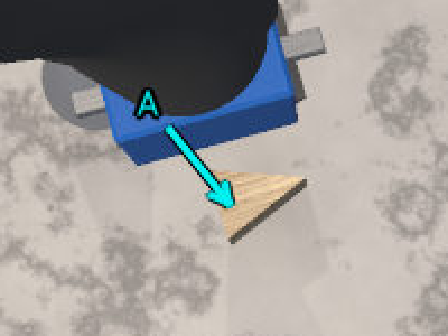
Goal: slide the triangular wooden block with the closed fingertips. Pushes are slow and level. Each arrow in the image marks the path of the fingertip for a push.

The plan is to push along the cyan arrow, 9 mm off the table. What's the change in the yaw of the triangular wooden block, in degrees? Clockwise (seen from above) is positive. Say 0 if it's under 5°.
-42

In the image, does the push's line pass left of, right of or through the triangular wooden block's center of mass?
Left of it

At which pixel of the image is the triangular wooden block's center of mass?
[248, 199]

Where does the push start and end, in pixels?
From [169, 129] to [229, 203]
